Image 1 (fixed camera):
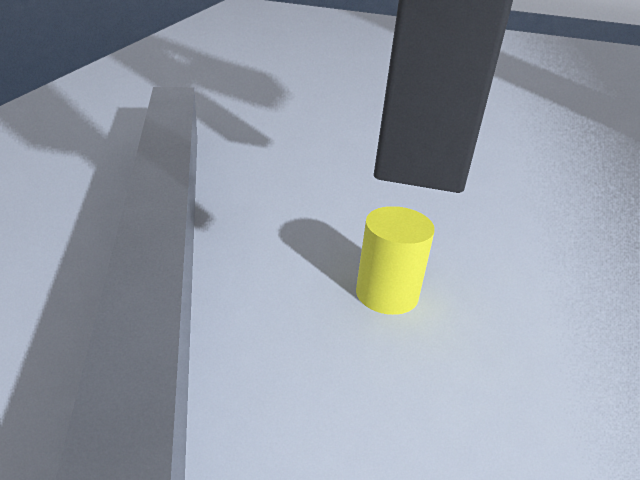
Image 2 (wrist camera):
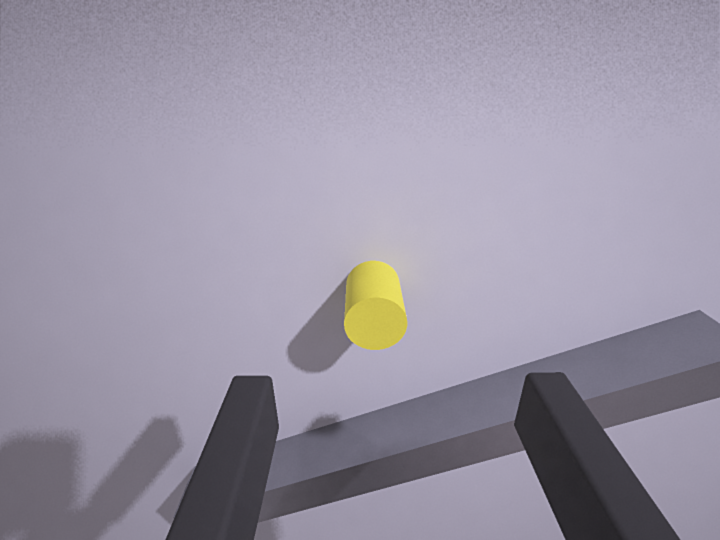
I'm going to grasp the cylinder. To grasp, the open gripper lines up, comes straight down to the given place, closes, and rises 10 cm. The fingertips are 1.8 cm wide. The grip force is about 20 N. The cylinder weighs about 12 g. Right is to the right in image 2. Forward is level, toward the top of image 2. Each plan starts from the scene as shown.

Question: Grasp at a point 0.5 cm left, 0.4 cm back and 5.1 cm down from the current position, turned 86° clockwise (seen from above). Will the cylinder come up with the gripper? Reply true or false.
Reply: true

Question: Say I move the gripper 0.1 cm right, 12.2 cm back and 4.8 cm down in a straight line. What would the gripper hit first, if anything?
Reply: The solid steel bar

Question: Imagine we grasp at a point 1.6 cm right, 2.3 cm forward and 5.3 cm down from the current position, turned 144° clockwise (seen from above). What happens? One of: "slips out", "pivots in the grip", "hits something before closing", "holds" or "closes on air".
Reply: hits something before closing

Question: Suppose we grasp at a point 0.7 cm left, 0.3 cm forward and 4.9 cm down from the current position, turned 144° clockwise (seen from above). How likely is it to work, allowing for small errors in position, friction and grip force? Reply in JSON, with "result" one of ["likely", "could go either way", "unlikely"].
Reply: {"result": "likely"}

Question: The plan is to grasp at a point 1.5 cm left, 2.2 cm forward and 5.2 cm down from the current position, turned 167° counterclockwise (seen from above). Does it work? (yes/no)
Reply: no

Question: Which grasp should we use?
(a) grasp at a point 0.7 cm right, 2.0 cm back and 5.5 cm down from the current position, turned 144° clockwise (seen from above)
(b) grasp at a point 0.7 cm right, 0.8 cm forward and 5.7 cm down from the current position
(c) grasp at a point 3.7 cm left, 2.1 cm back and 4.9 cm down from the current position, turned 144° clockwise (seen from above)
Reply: (b)

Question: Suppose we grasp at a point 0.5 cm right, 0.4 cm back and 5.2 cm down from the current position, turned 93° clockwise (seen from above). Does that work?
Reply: Yes

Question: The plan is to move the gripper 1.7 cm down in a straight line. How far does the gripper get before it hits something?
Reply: All the way

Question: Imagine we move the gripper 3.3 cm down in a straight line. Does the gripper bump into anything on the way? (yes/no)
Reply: no

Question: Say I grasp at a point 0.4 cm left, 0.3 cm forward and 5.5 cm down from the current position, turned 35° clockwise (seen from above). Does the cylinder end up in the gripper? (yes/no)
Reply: yes
